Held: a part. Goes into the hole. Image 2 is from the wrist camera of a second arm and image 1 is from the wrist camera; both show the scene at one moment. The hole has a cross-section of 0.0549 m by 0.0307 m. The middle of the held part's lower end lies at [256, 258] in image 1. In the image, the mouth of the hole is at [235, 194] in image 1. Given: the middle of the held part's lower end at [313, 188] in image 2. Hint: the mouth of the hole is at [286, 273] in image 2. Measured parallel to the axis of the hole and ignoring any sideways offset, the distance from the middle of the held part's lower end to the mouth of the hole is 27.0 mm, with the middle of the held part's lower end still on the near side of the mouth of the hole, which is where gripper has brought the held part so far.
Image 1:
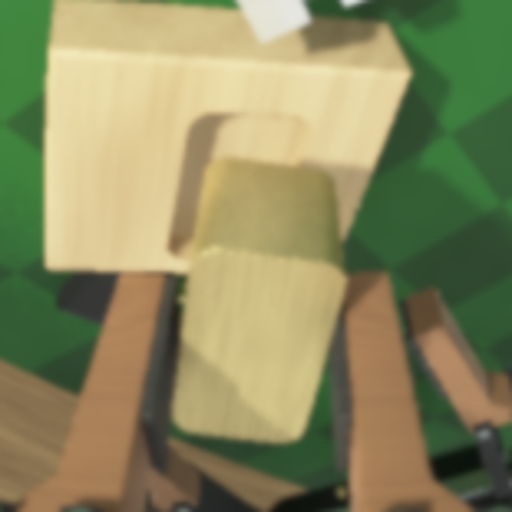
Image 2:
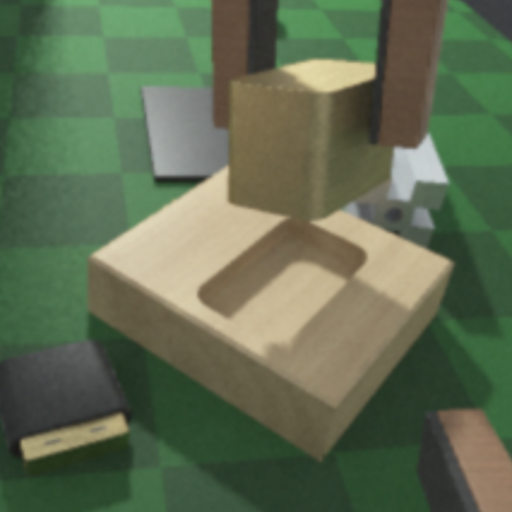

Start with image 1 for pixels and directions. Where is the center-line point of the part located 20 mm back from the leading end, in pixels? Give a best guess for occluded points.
[253, 318]

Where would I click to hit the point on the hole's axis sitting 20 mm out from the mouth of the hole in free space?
[246, 254]

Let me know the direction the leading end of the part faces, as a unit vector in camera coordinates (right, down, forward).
[0.01, -0.44, 0.90]

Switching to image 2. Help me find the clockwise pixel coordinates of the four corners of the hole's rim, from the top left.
[187, 295], [291, 213], [375, 253], [279, 349]

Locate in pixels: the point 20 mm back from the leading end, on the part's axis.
[318, 117]

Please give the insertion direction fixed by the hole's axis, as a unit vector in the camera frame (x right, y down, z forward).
[-0.07, 0.80, 0.59]

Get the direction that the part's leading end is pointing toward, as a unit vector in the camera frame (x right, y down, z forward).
[-0.01, 0.94, 0.34]

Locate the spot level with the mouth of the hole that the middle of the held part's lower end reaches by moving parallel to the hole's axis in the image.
[298, 262]

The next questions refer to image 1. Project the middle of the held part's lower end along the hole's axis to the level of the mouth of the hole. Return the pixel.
[240, 175]

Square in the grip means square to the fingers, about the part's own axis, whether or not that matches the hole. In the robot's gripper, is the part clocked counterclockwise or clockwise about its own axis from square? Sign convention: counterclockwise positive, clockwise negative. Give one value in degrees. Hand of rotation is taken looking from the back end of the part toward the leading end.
-10

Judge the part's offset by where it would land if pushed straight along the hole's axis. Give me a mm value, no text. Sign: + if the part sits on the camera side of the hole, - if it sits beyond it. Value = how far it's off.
6.6

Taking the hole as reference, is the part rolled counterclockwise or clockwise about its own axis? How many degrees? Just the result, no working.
2 degrees counterclockwise

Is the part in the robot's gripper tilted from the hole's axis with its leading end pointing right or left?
right

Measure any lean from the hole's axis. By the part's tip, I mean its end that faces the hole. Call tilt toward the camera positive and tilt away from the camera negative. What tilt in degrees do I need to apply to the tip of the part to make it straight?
+14°

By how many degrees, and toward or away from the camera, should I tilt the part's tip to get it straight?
14 degrees, toward the camera.

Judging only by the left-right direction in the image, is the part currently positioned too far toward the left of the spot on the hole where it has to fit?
No

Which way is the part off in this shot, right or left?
It's off to the right.
